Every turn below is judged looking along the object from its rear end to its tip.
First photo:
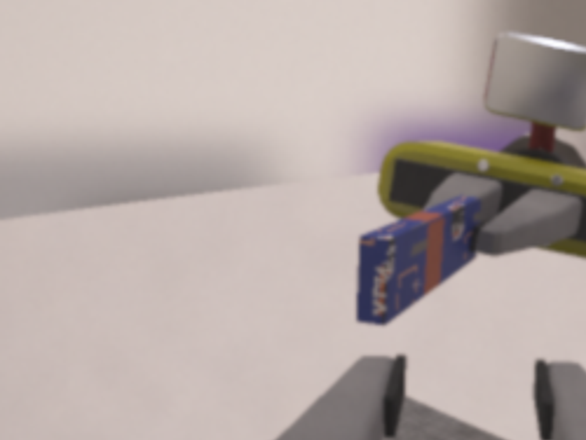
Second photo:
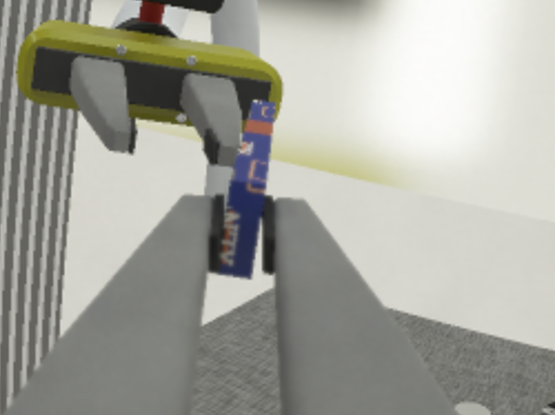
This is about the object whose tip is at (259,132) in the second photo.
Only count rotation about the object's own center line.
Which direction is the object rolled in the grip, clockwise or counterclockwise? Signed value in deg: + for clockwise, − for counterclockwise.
6
